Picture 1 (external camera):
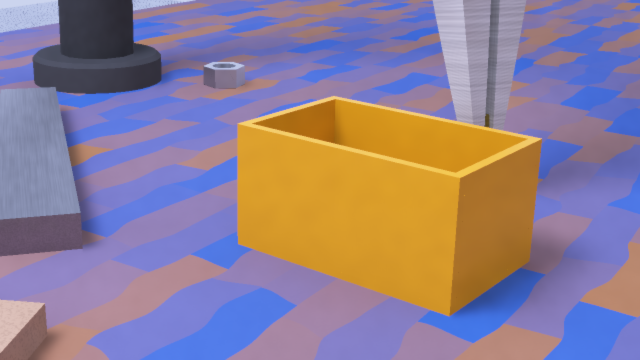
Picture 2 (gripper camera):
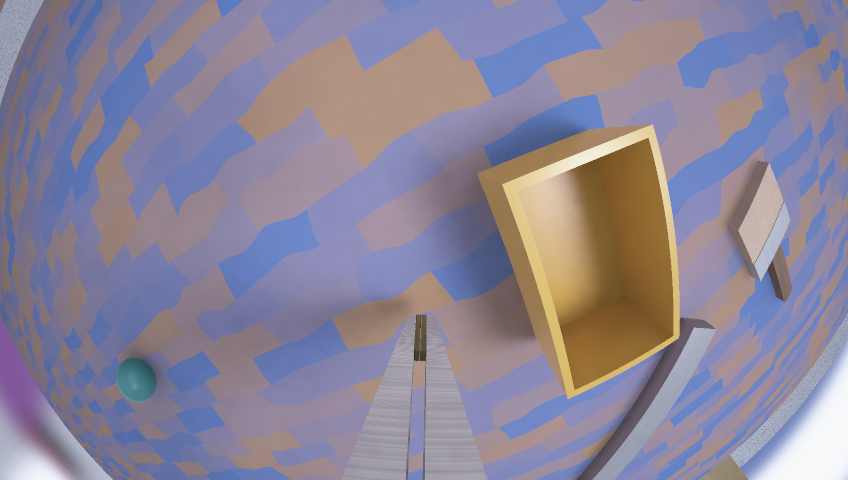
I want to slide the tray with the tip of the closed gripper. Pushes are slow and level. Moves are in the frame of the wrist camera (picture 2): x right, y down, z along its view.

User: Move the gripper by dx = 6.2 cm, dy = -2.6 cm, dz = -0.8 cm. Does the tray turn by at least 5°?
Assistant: No
